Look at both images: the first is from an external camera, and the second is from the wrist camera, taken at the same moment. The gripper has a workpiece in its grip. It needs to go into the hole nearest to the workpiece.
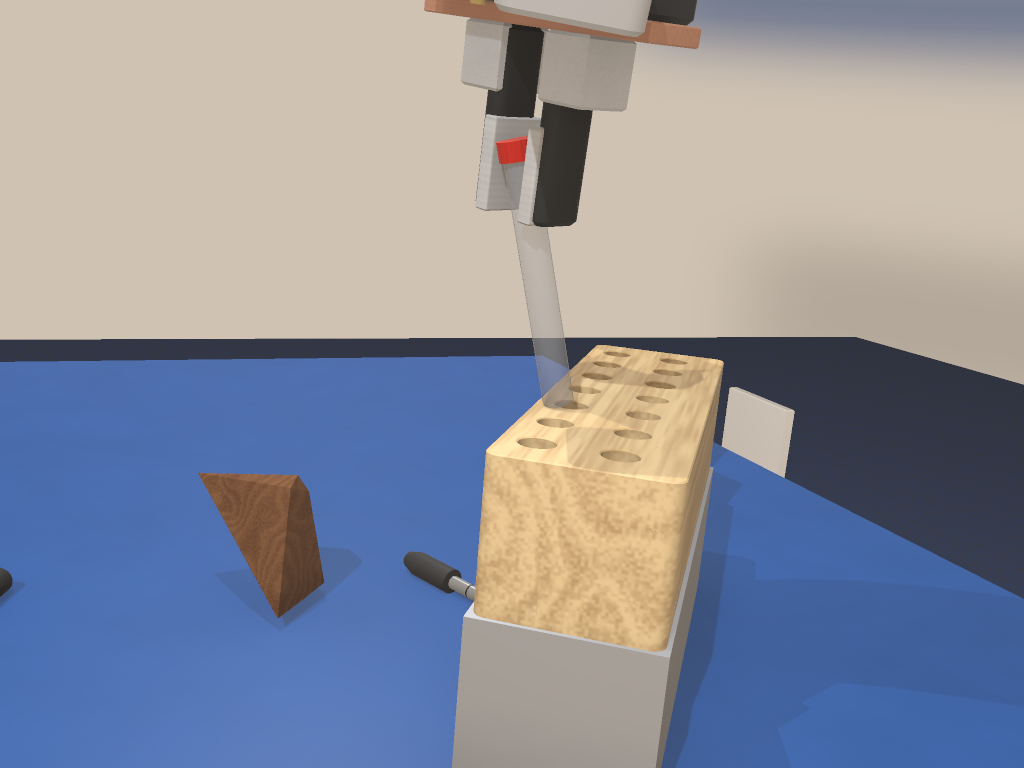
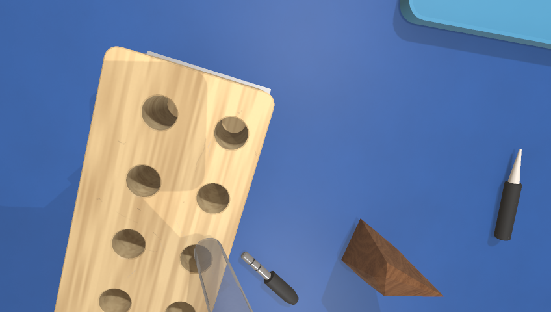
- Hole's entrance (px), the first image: [571, 404]
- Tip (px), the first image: [558, 403]
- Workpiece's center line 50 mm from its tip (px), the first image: [537, 269]
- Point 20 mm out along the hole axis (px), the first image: [576, 351]
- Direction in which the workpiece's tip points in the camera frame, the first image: [0.16, 0.94, 0.31]
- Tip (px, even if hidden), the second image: [207, 250]
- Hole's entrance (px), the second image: [195, 259]
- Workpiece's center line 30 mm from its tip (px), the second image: [221, 289]
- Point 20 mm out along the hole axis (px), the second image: [187, 290]
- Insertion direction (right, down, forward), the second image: [-0.10, -0.22, 0.97]
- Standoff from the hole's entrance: 1.5 mm
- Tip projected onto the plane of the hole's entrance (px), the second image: [208, 248]
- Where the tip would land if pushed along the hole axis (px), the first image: [558, 406]

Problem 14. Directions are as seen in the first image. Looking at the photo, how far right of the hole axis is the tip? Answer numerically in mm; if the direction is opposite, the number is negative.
-4.7

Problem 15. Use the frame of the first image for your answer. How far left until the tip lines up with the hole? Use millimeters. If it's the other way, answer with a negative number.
-4.7

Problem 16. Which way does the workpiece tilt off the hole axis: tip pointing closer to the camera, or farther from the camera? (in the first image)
Farther

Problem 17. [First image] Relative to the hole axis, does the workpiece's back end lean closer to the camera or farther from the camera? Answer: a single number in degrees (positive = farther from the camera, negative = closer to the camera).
-6

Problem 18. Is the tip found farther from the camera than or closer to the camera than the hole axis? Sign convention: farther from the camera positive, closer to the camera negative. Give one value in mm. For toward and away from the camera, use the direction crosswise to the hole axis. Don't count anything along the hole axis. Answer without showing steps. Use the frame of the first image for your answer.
-5.1

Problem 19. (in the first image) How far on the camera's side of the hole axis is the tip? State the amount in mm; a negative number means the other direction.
5.1
